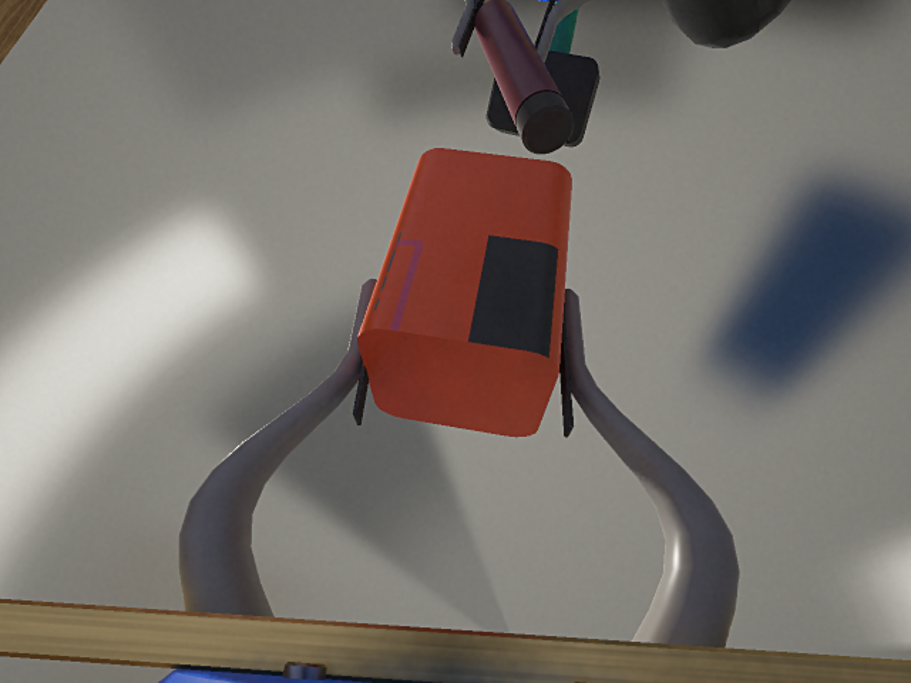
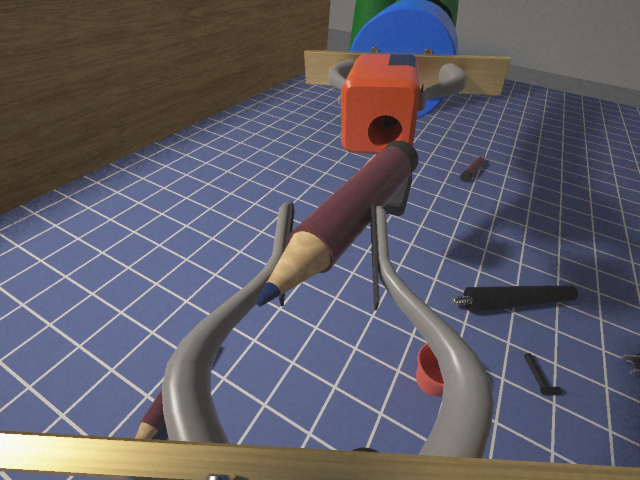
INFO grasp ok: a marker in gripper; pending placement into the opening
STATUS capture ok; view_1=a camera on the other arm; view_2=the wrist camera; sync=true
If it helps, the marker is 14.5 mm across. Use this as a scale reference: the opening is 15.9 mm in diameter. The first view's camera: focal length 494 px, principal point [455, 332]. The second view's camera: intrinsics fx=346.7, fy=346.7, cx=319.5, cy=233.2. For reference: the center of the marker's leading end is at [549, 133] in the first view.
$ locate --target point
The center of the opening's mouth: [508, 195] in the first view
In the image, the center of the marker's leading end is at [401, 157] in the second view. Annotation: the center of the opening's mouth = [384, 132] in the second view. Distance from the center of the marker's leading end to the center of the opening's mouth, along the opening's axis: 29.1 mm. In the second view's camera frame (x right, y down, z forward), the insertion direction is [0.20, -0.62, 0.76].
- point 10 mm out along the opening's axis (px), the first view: [513, 168]
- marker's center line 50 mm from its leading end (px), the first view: [505, 44]
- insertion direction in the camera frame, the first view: [-0.18, 0.82, -0.55]
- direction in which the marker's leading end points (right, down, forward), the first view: [0.18, 0.81, -0.56]
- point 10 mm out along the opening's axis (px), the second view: [383, 141]
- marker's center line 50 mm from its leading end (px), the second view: [338, 221]
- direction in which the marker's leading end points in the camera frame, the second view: [0.53, -0.53, 0.66]
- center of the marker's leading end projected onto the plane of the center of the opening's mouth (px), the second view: [402, 128]
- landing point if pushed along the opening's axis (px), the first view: [540, 206]
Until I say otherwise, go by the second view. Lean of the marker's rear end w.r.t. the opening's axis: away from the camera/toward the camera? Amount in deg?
toward, 1°
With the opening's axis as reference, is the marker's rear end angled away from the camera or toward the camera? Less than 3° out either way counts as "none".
none
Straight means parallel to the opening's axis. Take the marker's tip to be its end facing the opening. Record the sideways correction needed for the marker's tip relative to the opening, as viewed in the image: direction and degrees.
Left, 20°
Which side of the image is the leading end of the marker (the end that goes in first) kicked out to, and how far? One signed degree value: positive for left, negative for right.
-20°
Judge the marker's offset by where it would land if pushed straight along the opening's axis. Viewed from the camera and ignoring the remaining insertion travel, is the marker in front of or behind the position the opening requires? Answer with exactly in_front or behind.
in_front
